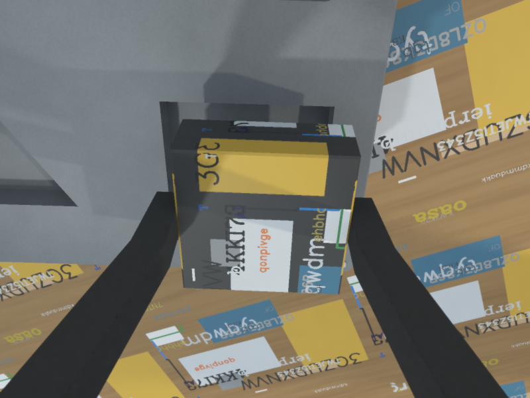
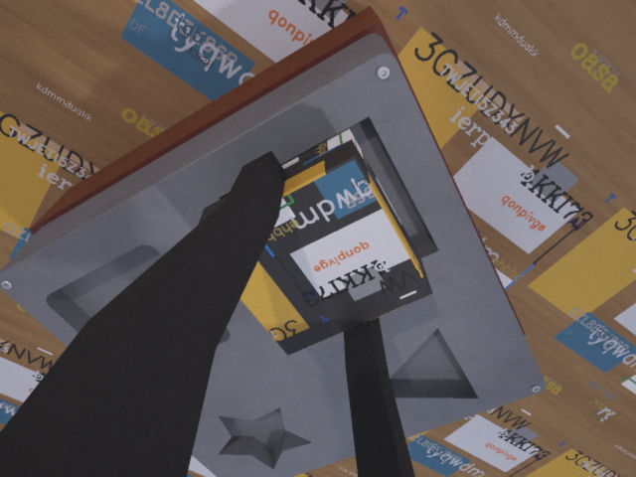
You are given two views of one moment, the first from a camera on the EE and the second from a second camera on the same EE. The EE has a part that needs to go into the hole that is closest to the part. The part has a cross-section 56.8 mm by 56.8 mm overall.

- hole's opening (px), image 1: (246, 179)
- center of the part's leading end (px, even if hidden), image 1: (265, 192)
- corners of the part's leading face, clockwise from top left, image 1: (185, 120), (349, 126), (332, 252), (194, 247)
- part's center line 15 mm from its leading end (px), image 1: (263, 215)
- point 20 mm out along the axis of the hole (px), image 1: (243, 207)
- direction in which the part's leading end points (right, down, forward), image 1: [0.03, -0.56, 0.83]
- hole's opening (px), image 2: (332, 225)
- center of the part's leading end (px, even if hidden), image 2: (316, 232)
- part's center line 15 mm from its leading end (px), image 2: (316, 255)
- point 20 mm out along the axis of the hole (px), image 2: (333, 253)
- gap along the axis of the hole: 13.7 mm
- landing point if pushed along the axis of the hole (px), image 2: (316, 213)
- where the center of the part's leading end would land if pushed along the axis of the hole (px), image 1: (265, 173)
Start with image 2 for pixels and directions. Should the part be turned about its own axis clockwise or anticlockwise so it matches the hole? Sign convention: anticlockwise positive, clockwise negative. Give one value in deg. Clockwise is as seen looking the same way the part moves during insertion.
0
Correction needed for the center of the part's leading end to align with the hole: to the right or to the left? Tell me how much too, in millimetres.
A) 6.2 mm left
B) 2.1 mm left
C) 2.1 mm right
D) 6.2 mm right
D
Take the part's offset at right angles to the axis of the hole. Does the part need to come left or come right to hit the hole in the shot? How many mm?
Right, 6.2 mm
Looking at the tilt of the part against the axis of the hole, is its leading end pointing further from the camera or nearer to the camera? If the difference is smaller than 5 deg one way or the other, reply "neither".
neither
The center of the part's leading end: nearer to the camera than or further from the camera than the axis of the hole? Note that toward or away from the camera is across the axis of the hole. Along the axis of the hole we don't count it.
nearer
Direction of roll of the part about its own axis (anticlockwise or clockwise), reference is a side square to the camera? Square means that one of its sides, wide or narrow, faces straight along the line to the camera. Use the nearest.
anticlockwise
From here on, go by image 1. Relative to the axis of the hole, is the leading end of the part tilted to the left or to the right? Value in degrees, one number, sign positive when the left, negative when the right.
-1
